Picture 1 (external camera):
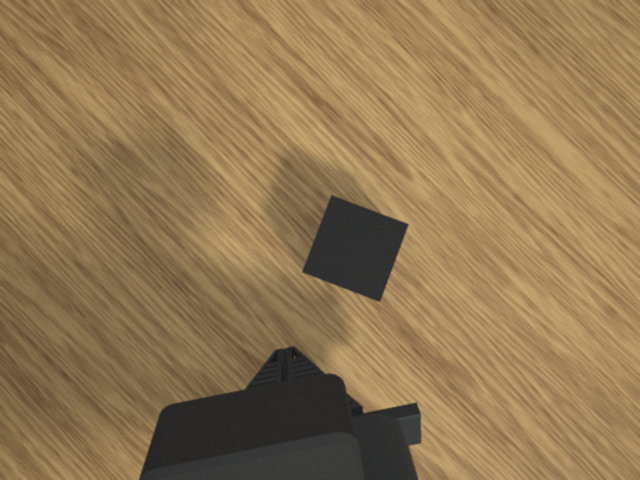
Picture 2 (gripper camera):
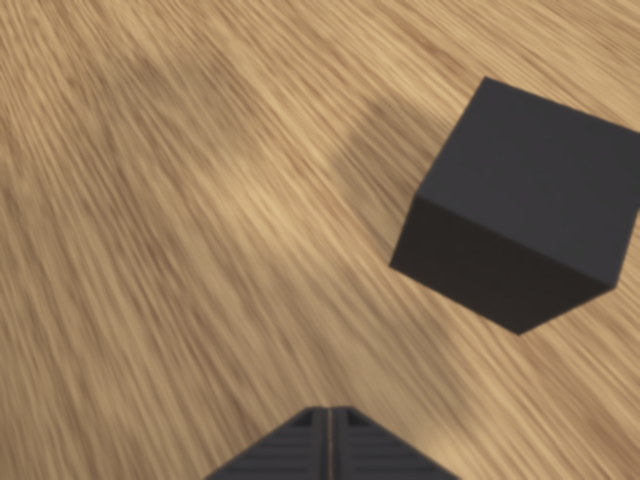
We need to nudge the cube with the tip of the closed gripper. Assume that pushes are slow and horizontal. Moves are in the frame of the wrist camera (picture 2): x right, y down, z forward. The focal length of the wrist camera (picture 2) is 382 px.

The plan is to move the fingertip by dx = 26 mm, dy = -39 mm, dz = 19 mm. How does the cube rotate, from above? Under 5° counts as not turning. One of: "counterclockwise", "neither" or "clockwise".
clockwise
